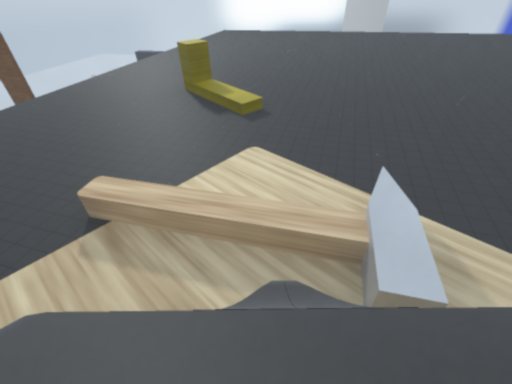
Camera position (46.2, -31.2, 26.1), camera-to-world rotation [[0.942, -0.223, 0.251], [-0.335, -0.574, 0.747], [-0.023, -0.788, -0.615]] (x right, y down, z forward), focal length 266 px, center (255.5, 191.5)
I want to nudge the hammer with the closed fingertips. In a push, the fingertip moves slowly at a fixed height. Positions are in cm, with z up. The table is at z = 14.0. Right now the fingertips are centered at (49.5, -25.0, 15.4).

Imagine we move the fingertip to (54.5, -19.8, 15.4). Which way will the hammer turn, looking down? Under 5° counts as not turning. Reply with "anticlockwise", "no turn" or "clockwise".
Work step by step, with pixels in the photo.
The push goes from (283, 284) to (321, 193).
In the photo, it goes mostly up.
The center of mass is at (367, 239).
The push's line passes left of the center of mass.
Pushing up, left of the center of mass, turns it clockwise.
Answer: clockwise

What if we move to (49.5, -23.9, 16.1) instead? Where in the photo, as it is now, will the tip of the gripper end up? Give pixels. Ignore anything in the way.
(274, 256)

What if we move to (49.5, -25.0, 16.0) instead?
(283, 275)

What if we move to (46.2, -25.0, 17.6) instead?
(204, 278)

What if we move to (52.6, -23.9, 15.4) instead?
(330, 247)
